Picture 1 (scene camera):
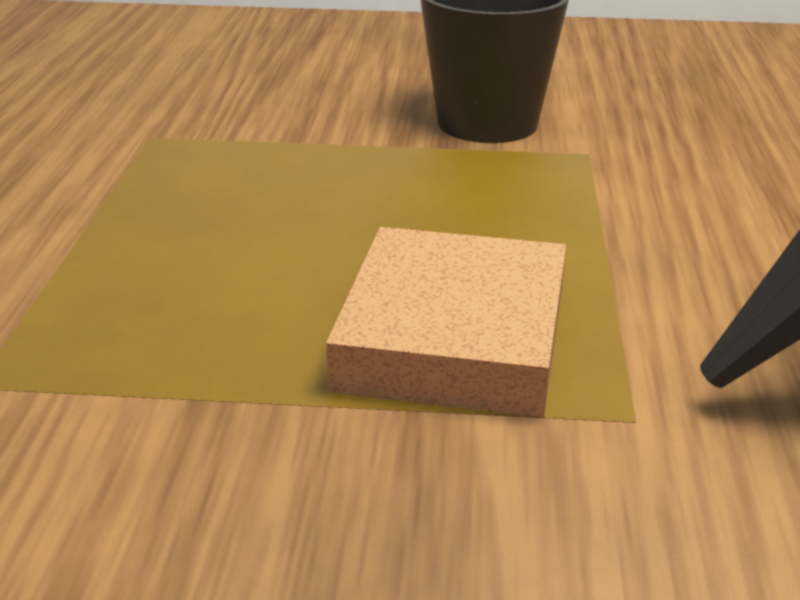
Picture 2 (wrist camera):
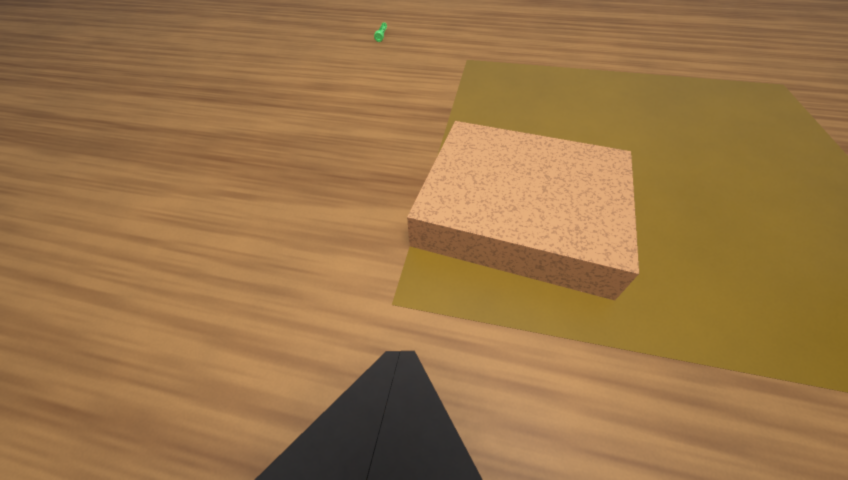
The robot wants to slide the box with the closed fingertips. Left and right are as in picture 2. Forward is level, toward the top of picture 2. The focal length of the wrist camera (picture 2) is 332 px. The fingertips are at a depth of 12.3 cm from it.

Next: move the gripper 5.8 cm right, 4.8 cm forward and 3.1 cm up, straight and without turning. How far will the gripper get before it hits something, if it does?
All the way
